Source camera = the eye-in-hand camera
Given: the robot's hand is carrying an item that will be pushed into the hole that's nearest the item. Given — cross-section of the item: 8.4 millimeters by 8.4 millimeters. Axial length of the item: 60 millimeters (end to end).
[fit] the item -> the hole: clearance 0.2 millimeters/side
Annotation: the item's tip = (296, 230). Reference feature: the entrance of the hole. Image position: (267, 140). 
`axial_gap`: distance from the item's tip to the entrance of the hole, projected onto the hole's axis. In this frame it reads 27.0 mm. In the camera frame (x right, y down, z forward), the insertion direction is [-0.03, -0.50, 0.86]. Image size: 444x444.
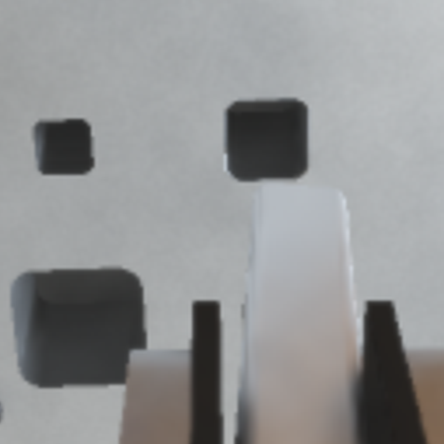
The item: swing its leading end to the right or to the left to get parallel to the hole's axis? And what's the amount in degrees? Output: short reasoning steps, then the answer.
Leading end at (296, 230)
30 mm back along its center line: (297, 370)
If it were straight, that would be at (321, 393)
The difference has a component of 20.6 px to the left
At about 13.69 px/mm, that's 20.6 / 13.69 = 1.5 mm
Its back end leans asin(1.5 / 30) = 3° that way, so its leading end points to the right
Answer: left, 3 degrees

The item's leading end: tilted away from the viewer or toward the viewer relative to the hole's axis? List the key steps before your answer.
Leading end at (296, 230)
30 mm back along its center line: (297, 370)
If it were straight, that would be at (321, 393)
The difference has a component of 25.6 px toward the viewer
At about 11.92 px/mm, that's 25.6 / 11.92 = 2.1 mm
Its back end leans asin(2.1 / 30) = 4° that way, so its leading end points away from the viewer
Answer: away

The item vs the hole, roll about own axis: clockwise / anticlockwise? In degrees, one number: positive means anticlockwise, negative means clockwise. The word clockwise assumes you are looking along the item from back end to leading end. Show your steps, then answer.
Across its leading end, its midline runs from (250, 226) to (343, 233)
Matched to the hole, that would run from (250, 230) to (343, 229)
So it's rolled about 5° clockwise
Answer: -5

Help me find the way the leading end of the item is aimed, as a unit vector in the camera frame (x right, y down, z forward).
[0.03, -0.45, 0.89]

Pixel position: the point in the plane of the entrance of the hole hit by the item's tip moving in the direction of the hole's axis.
(281, 128)
